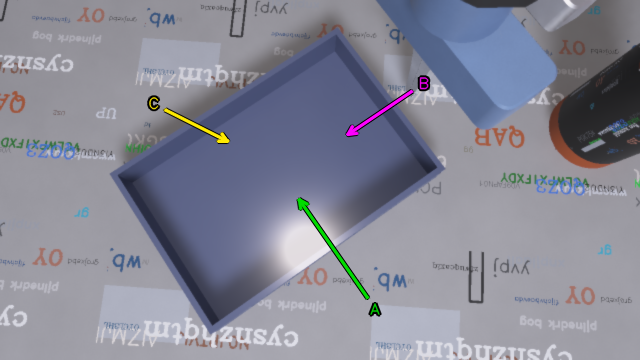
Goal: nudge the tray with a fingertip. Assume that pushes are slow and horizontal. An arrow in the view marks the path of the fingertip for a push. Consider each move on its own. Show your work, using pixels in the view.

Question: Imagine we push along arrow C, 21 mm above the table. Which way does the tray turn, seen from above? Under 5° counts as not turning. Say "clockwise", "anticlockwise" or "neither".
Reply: Center of mass: (280, 177)
Path: (165, 110) to (227, 141)
Looking along the push, its line passes 4 mm left of the center of mass.
That leaves almost no lever to turn it.
Answer: neither

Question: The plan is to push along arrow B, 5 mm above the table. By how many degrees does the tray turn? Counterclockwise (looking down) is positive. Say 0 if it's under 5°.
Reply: Center of mass: (280, 177)
Path: (411, 91) to (348, 134)
Looking along the push, its line passes 1 mm left of the center of mass.
That leaves almost no lever to turn it.
Answer: 0
